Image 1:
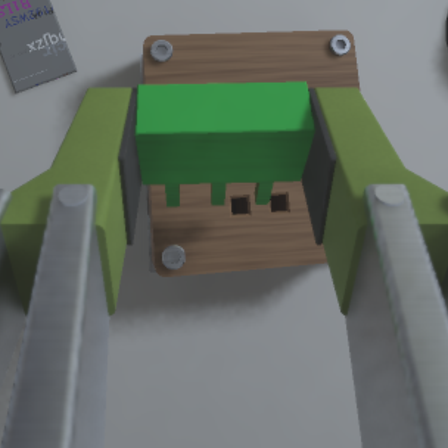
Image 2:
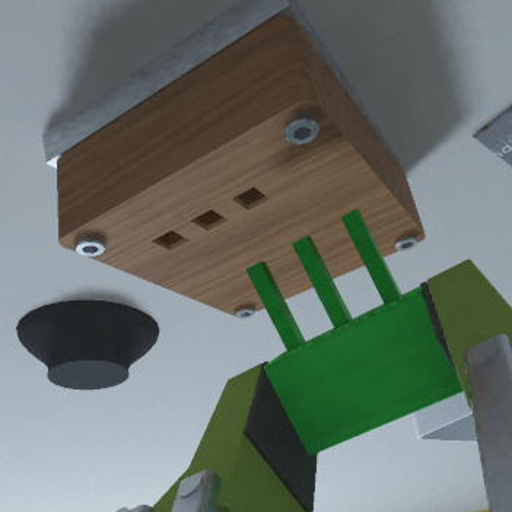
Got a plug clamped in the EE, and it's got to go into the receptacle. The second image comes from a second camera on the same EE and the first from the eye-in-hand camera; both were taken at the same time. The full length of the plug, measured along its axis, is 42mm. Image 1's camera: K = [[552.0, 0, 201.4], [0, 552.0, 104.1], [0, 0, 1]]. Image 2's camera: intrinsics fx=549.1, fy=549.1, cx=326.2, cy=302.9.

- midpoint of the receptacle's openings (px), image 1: (278, 203)
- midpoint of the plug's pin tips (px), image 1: (217, 199)
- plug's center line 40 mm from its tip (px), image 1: (223, 112)
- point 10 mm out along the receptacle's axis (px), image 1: (288, 202)
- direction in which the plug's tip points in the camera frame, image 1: [-0.01, 0.60, 0.80]
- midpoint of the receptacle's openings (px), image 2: (209, 220)
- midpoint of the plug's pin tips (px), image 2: (301, 240)
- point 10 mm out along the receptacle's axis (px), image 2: (215, 257)
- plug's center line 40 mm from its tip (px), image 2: (385, 405)
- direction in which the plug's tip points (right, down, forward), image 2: [-0.45, -0.89, -0.01]
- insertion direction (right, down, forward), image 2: [-0.21, -0.90, 0.39]
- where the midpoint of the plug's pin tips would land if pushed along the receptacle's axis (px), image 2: (289, 186)
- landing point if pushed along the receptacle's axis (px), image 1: (210, 200)
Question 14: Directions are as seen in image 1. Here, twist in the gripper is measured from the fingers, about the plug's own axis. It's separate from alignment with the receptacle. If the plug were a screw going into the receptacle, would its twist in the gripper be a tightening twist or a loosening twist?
It would be a loosening twist of 2 degrees.
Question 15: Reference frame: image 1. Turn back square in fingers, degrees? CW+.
+2°
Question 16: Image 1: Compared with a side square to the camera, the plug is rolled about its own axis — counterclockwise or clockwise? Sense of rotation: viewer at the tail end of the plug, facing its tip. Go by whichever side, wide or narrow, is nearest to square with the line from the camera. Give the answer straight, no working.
counterclockwise
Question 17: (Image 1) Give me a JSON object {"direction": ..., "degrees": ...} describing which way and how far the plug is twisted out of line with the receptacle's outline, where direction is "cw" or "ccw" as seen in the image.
{"direction": "cw", "degrees": 4}
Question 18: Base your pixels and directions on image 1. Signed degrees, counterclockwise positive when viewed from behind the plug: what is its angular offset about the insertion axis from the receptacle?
-4
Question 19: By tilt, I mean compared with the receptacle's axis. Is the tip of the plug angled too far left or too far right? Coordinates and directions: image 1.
Too far right
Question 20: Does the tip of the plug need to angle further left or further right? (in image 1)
Further left
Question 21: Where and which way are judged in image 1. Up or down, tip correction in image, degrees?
Up 26°
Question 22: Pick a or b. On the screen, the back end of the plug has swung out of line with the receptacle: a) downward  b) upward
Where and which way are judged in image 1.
b
